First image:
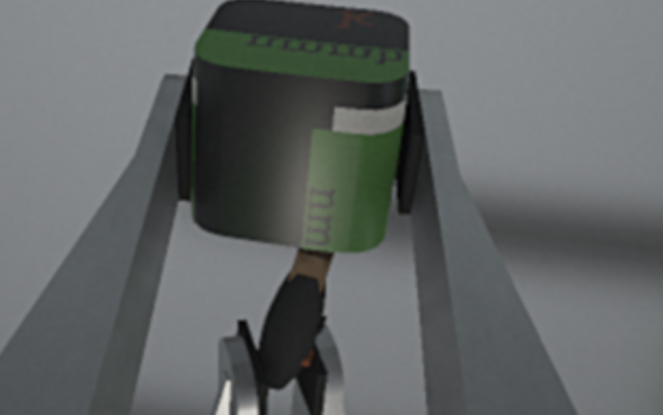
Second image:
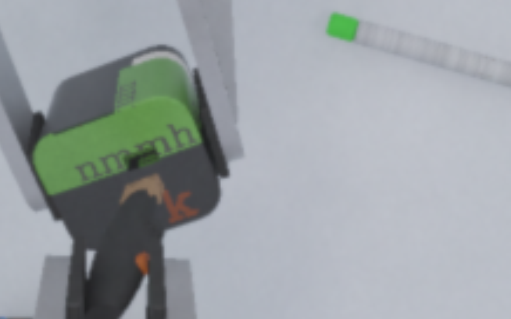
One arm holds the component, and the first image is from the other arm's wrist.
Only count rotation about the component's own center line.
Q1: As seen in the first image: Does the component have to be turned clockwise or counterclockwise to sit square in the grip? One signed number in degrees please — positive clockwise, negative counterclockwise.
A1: -30

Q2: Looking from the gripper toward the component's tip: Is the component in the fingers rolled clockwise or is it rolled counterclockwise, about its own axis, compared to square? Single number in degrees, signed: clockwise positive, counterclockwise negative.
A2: -30

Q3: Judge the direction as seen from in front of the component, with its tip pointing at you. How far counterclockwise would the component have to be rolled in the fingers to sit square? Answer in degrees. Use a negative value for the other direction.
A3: +30

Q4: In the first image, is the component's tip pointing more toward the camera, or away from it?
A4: toward
